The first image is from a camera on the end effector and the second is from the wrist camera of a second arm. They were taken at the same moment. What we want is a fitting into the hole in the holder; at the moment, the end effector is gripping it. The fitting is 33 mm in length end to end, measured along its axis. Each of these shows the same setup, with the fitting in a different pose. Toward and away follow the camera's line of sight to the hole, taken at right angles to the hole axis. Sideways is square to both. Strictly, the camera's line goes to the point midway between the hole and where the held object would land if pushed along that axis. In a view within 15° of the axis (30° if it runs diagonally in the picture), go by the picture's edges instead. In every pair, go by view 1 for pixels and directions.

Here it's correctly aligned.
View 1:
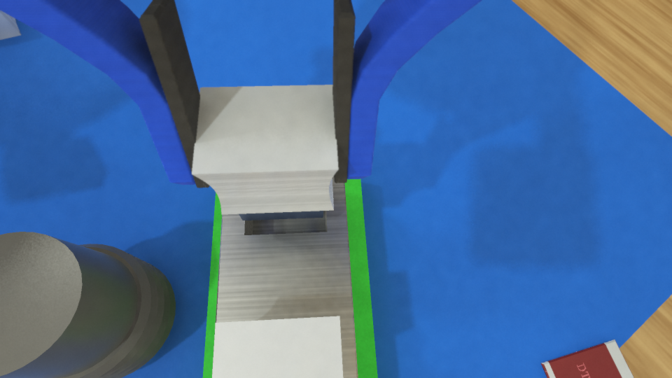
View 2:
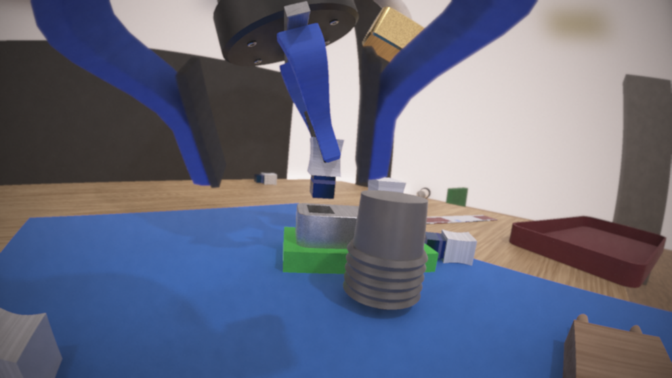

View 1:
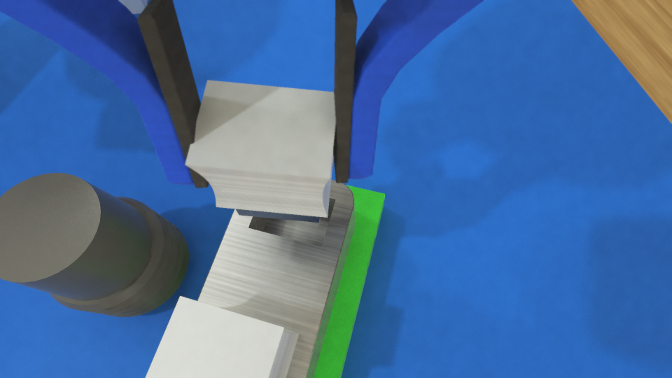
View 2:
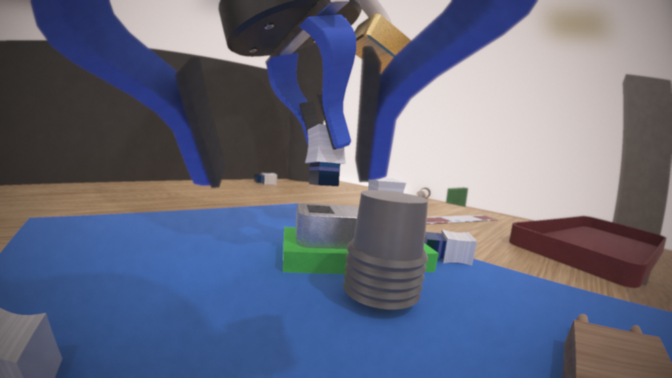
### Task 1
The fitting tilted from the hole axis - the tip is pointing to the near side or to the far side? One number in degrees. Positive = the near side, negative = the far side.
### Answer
-4
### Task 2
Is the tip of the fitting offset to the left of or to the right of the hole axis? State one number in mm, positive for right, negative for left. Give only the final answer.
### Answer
-0.3
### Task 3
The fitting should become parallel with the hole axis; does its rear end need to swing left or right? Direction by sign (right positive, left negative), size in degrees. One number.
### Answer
-5
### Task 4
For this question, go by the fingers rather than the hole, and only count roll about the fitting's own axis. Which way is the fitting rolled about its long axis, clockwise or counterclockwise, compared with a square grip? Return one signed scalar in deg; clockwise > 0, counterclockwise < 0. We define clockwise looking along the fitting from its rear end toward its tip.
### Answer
+8
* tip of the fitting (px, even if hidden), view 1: x=282, y=197
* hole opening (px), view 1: x=292, y=213
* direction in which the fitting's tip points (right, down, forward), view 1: [-0.04, 0.38, 0.92]

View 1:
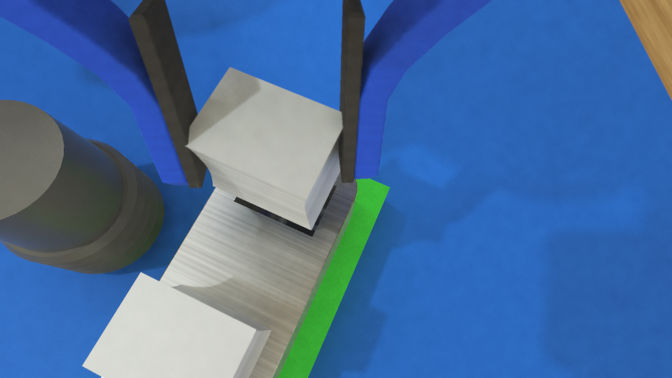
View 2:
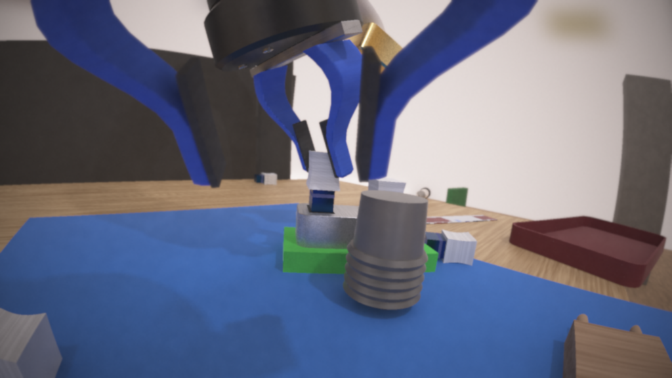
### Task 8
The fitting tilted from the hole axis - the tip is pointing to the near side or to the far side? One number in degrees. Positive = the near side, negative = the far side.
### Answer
0
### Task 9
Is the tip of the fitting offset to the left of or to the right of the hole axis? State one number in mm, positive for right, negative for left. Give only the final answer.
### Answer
0.0
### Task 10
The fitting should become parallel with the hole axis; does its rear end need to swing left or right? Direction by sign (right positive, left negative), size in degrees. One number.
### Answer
0
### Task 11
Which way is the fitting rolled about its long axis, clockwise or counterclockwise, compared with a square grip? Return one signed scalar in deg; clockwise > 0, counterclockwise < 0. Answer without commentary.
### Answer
+27
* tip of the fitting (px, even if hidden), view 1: x=285, y=193
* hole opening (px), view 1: x=285, y=193
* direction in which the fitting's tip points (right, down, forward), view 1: [-0.02, 0.34, 0.94]

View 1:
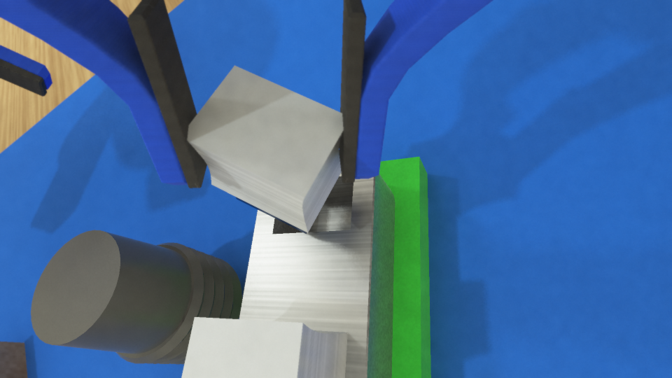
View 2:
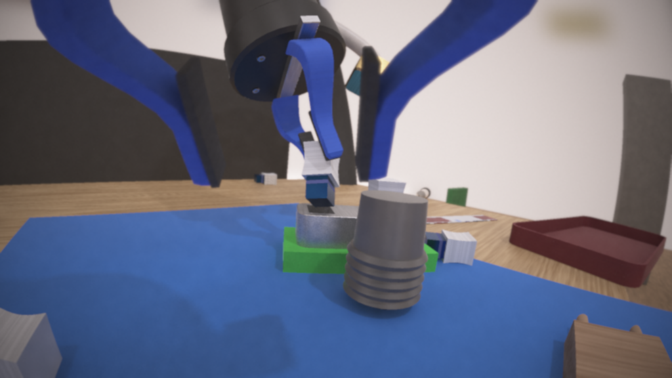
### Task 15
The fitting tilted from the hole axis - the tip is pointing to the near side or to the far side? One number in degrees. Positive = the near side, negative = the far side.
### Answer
-22
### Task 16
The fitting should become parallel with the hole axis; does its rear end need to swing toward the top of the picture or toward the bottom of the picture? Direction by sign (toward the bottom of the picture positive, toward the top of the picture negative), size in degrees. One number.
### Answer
+14
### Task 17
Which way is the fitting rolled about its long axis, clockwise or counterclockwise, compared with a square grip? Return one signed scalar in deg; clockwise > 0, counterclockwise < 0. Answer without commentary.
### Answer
+30
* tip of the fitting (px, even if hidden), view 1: x=283, y=197
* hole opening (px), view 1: x=312, y=204
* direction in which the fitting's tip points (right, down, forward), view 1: [-0.04, 0.38, 0.92]

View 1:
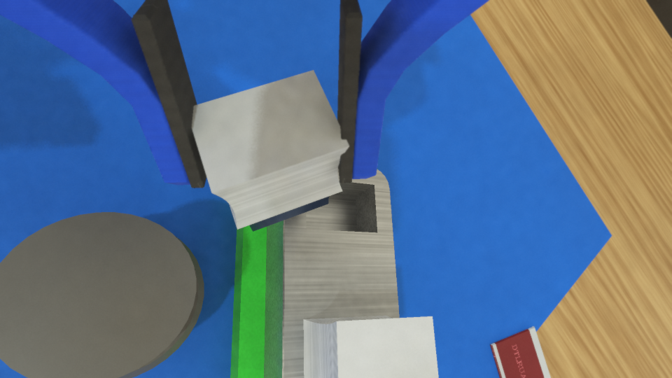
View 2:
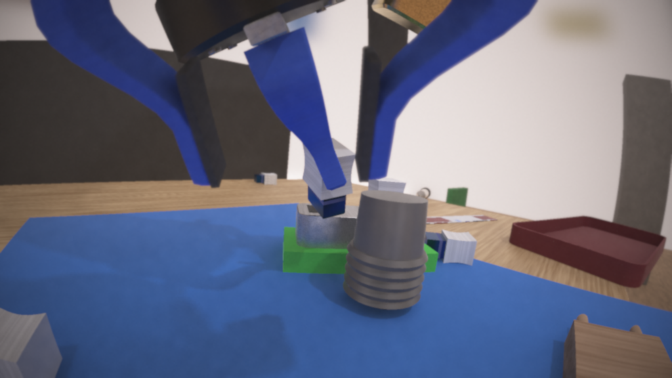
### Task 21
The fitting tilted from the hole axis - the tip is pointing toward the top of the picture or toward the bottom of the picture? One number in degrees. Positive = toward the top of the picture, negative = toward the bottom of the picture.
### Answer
-5
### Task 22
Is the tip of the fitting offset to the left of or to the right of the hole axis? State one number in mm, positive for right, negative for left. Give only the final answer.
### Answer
-18.5
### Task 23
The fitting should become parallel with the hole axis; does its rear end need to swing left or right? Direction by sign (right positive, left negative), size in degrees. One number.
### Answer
+21
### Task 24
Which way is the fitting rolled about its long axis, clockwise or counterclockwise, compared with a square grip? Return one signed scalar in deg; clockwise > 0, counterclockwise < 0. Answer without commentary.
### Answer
-19
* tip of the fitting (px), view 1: x=283, y=197
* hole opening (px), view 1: x=342, y=205
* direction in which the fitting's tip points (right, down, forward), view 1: [-0.04, 0.38, 0.92]
